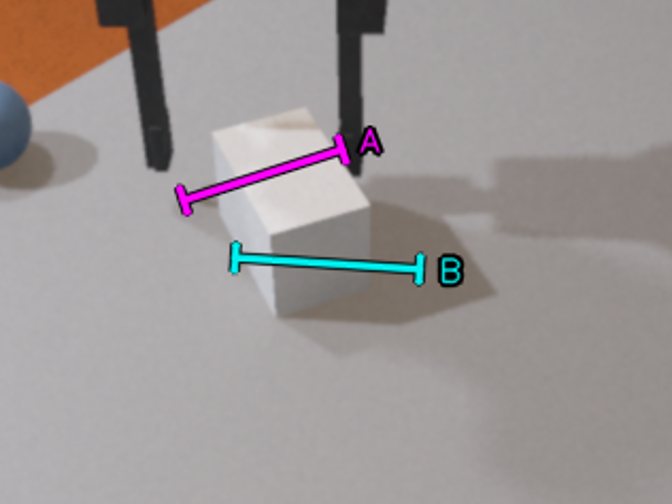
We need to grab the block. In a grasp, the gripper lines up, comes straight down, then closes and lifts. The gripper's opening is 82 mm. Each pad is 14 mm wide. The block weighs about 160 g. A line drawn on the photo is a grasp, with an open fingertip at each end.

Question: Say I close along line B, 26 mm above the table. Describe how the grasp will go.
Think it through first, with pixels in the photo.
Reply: Open fingertips: (235, 257) and (419, 269)
Way in: clear.
The fingers overlap it by 25 mm from their tips.
They meet a corner or a slope.
That's too steep for friction to hold.
Answer: It slips out as the fingers close.
